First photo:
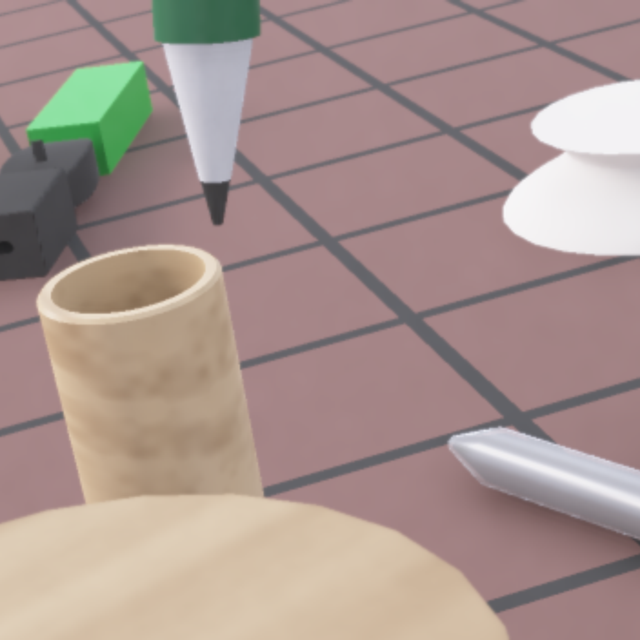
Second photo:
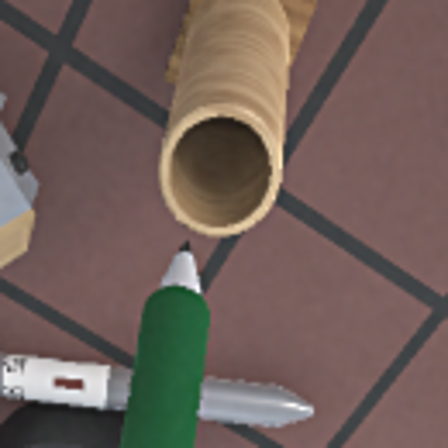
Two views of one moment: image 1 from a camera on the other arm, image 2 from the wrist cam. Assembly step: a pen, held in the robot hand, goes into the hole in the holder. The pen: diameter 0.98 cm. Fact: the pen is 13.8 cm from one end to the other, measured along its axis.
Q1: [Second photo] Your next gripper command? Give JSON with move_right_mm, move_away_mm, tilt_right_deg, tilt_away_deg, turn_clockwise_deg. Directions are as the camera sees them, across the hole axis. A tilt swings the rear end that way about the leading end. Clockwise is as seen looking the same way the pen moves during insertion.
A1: {"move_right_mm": 3.2, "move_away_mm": -9.1, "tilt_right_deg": -1, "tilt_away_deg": -9, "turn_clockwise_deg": 0}
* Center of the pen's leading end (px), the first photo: (217, 224)
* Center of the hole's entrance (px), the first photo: (128, 280)
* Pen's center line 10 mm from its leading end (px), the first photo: (212, 118)
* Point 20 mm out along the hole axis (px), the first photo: (83, 73)
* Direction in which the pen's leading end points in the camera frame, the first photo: [0.05, 0.92, 0.39]
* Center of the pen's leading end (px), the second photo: (186, 243)
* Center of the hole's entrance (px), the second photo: (219, 173)
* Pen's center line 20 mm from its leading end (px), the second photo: (174, 328)
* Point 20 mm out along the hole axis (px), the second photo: (211, 232)
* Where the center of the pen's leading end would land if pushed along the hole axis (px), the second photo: (188, 235)
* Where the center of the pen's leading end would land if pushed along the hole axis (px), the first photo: (223, 252)

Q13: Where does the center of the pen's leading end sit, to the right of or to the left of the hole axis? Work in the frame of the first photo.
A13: Right

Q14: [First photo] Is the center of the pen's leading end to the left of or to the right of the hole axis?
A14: Right
